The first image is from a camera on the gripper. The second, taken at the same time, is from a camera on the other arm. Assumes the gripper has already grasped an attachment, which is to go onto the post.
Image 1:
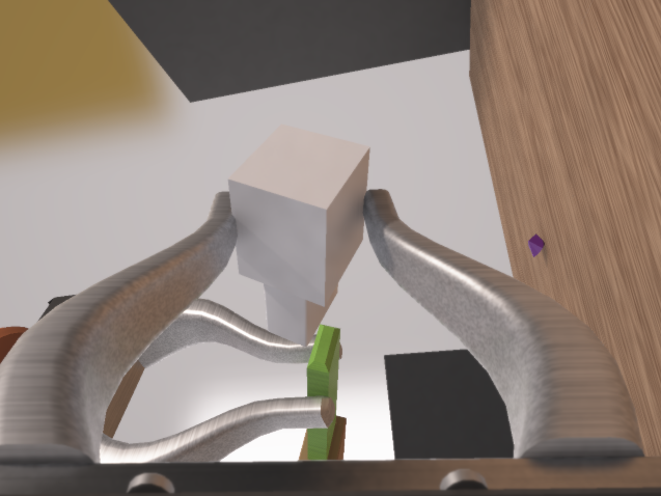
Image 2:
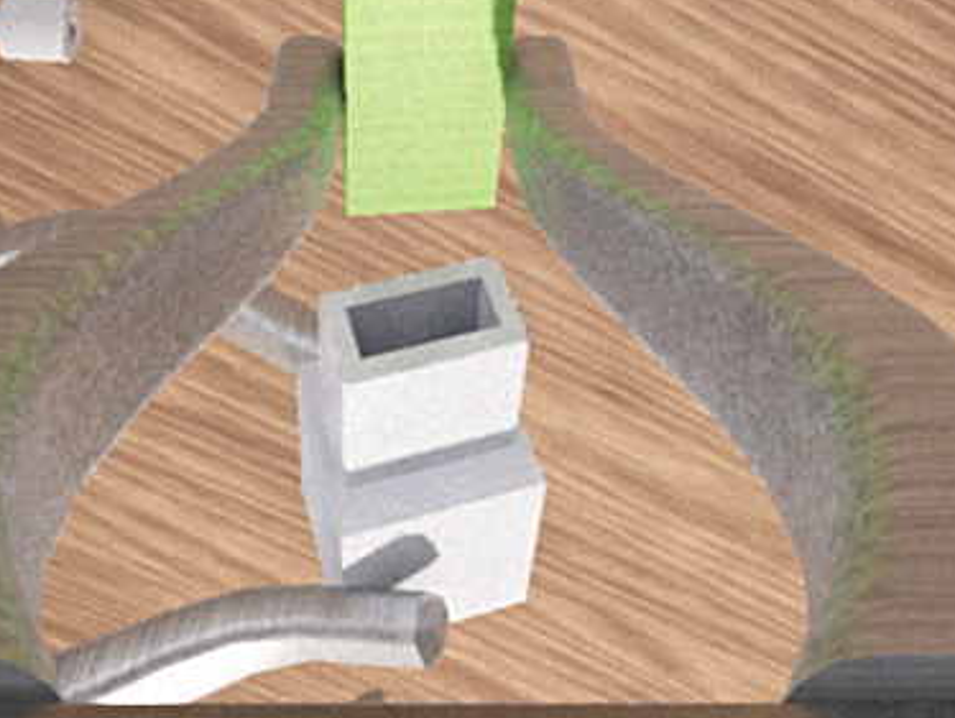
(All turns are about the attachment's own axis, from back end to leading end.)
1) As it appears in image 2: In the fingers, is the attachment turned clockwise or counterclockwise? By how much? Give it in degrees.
26.9° counterclockwise
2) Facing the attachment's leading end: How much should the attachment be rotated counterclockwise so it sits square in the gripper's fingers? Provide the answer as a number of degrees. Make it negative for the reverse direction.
-26.9
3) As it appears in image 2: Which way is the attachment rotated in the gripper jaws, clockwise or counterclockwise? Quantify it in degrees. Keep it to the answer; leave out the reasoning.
26.9° counterclockwise
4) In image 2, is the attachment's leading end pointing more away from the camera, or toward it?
Toward
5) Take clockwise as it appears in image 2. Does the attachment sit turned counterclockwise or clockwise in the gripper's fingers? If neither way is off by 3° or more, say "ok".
Counterclockwise
